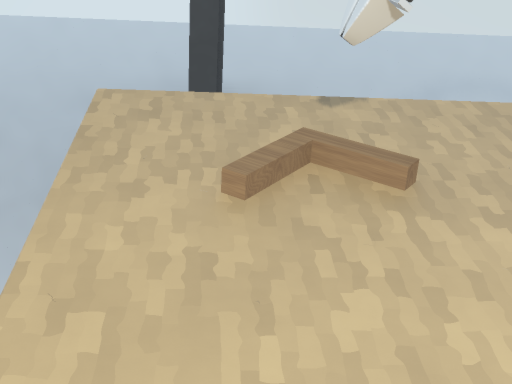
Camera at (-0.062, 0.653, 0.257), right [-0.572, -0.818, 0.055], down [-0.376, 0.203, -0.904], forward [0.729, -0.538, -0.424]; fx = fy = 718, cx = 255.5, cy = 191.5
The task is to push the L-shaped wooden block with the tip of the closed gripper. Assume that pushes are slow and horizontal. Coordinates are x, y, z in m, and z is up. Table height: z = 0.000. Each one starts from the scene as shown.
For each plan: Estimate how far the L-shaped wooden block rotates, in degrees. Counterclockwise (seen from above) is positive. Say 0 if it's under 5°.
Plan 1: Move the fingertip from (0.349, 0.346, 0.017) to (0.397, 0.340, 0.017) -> -15
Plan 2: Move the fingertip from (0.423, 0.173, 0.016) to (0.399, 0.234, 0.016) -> 0
